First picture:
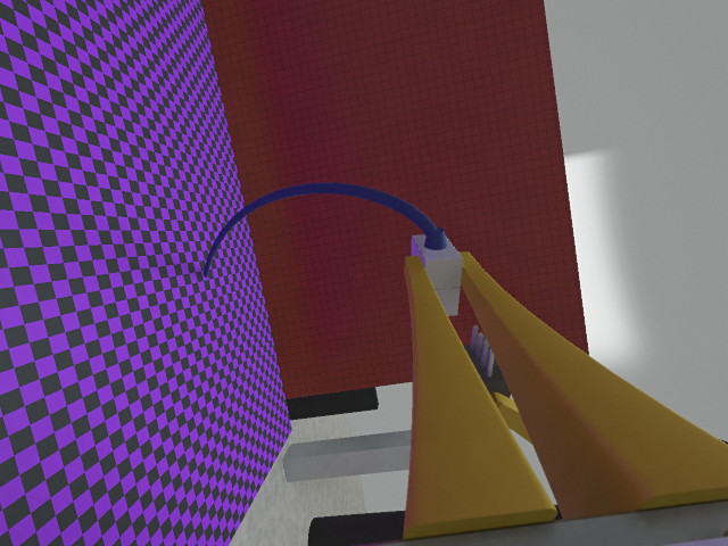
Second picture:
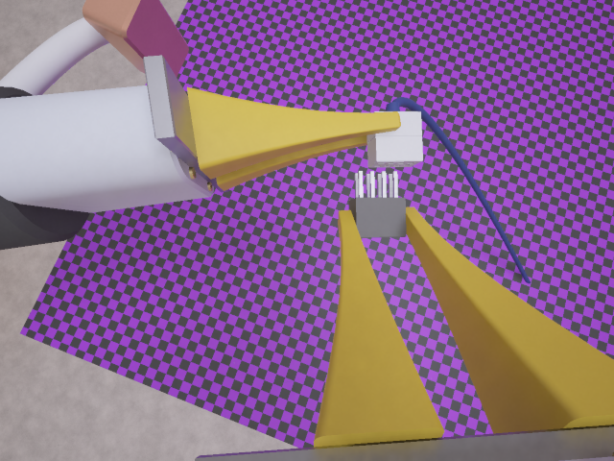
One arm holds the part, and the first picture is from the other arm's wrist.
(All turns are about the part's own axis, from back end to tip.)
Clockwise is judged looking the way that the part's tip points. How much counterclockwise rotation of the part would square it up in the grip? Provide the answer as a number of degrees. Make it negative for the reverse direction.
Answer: 5
